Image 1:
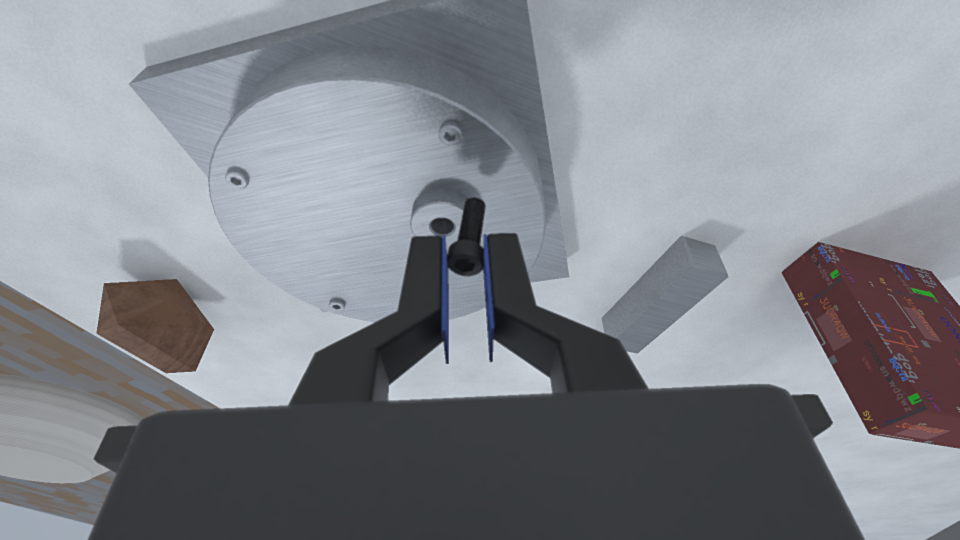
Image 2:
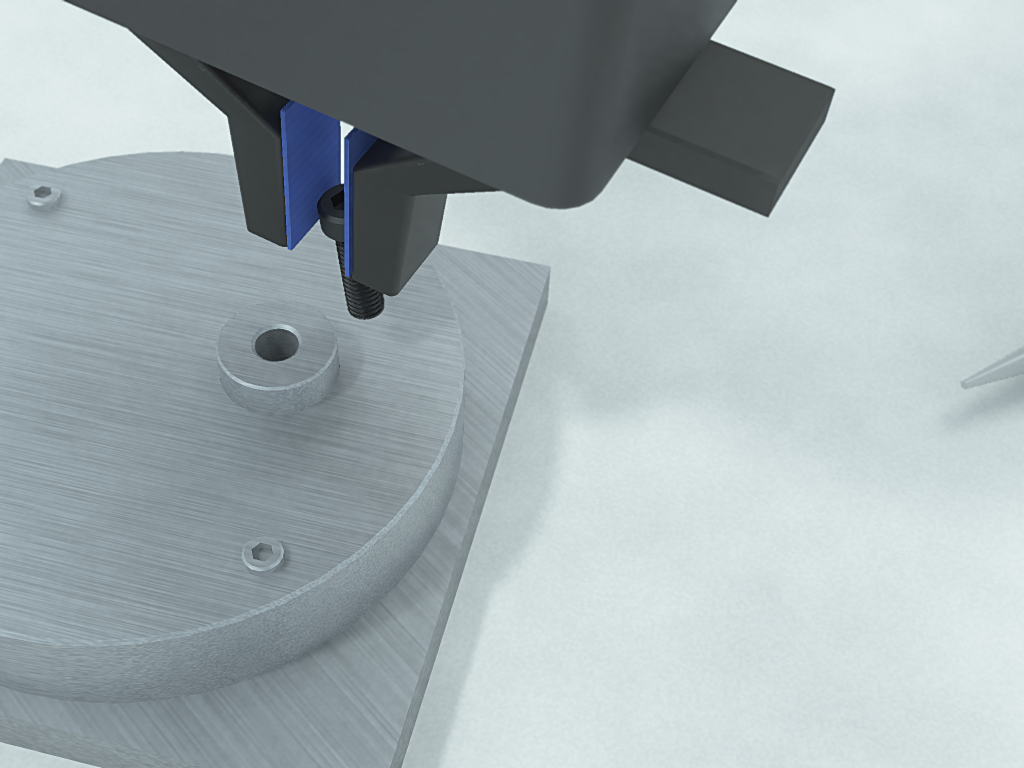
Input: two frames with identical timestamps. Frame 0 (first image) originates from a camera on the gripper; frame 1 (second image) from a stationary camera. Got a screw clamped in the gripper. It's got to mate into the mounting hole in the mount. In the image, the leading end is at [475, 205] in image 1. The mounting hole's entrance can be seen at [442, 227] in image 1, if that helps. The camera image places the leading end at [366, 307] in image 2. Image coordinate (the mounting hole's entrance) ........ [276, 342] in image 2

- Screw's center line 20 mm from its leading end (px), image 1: [465, 259]
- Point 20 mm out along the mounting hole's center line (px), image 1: [437, 280]
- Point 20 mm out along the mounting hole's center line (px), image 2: [264, 251]
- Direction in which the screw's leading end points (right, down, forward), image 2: [0.05, 0.68, 0.73]
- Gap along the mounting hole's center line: 2.8 mm
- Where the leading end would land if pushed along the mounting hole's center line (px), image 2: [367, 319]
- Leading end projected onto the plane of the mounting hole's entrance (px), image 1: [475, 198]
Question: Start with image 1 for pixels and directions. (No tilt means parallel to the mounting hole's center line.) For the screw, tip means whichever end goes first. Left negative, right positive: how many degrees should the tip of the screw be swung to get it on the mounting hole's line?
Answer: -5.5°
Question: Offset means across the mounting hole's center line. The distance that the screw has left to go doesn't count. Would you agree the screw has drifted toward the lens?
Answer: Yes
